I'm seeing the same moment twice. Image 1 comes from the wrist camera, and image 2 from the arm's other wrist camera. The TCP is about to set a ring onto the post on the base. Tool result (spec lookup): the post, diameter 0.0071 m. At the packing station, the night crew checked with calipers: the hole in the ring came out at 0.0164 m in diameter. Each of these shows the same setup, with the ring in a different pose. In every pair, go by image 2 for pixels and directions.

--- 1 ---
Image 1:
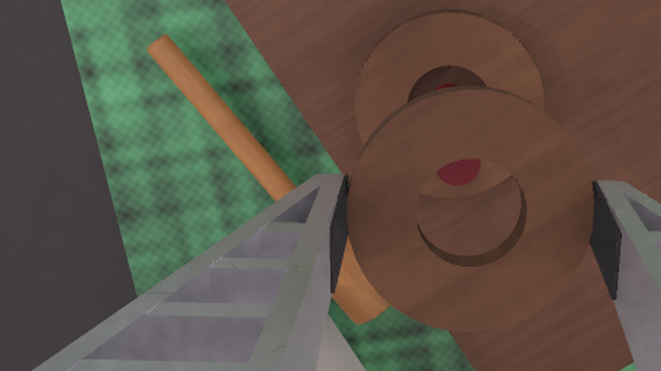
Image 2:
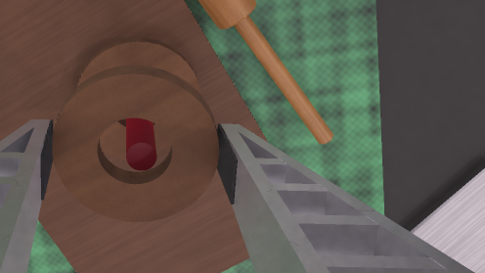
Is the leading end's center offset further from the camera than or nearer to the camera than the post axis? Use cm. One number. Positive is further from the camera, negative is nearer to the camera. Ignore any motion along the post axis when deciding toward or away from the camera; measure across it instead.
-0.56
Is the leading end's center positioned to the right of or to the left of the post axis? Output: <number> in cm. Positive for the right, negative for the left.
-0.12
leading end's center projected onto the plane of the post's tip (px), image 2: (135, 134)

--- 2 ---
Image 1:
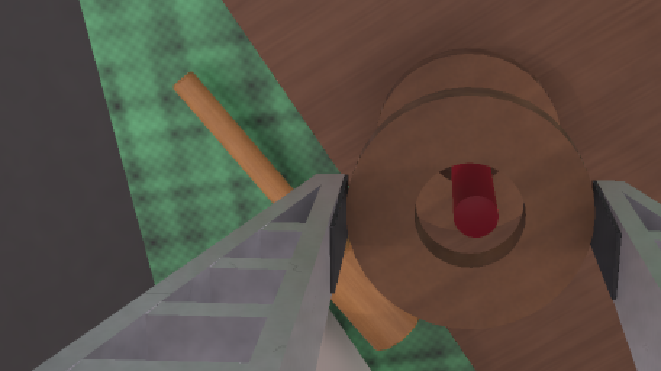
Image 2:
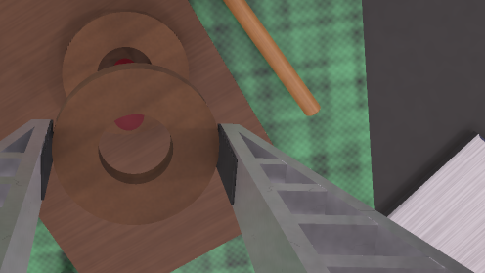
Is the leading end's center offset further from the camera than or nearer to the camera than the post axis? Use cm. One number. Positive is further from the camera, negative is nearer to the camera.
0.43
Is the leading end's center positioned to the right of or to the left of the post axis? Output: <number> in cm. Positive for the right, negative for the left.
0.08
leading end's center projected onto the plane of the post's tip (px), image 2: (133, 133)

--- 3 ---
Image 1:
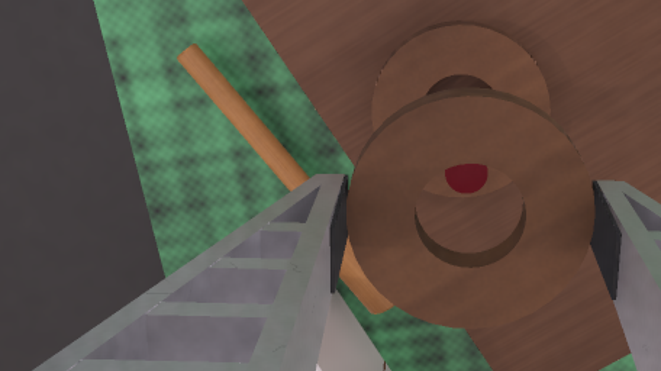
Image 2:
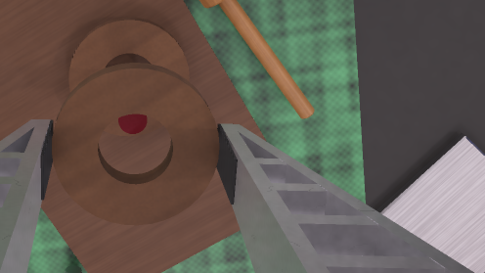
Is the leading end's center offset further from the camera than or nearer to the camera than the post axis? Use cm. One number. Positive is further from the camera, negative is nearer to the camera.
0.00
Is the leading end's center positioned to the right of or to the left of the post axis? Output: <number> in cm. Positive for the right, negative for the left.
0.00
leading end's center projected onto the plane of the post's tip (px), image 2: (132, 120)

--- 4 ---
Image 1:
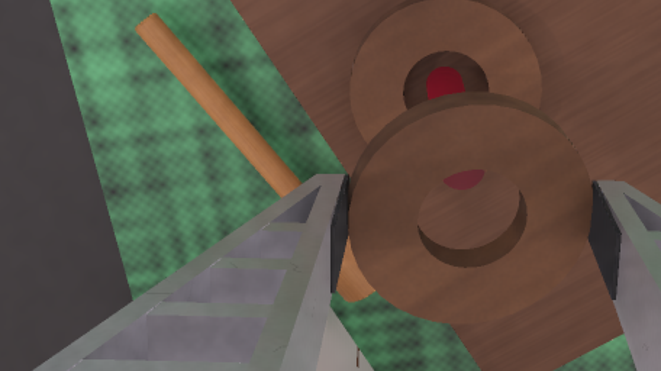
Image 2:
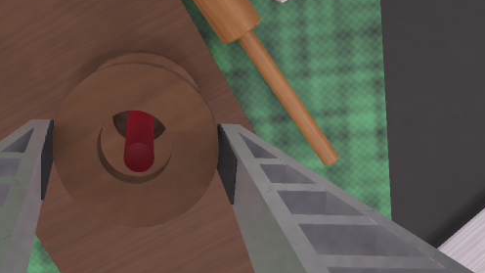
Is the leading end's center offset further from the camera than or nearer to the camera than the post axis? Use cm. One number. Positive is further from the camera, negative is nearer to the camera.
-0.46
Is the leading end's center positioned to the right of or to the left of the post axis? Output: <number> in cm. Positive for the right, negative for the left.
-0.08
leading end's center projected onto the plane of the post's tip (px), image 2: (136, 138)

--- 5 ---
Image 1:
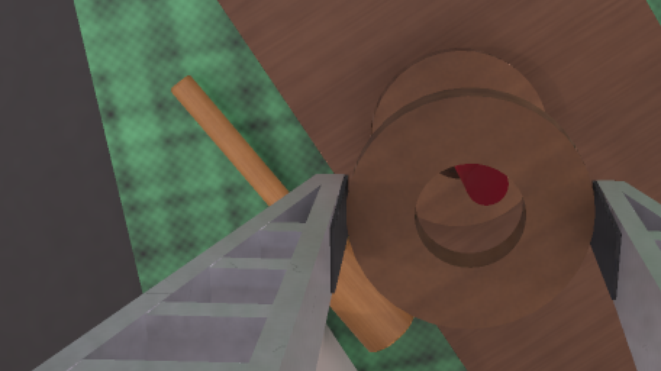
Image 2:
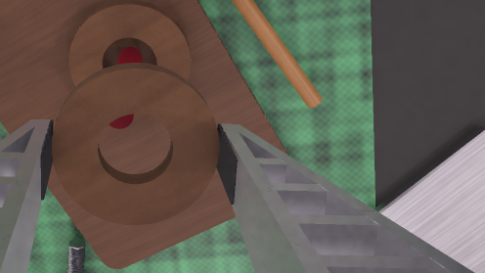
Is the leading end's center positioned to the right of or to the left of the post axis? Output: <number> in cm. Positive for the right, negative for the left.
0.46
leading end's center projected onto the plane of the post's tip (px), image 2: (137, 117)

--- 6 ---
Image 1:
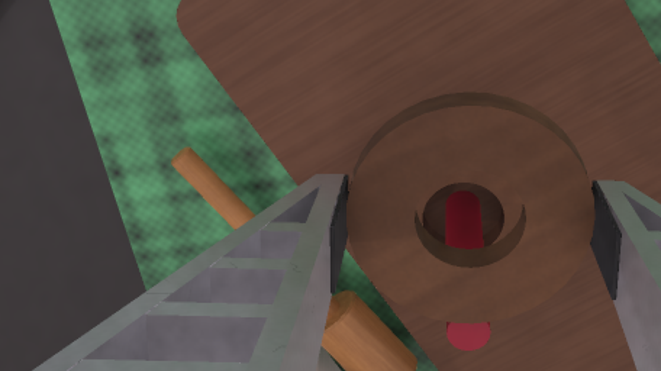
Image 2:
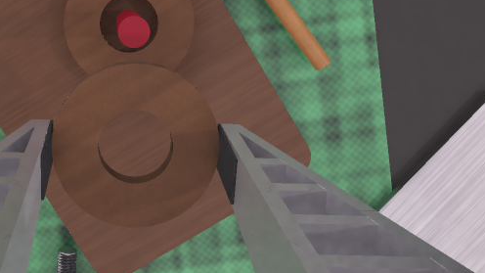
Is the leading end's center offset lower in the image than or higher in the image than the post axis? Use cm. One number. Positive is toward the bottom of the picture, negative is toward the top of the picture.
2.46
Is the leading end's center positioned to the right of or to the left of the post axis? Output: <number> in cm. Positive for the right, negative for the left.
0.02
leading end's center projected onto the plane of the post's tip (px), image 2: (134, 140)
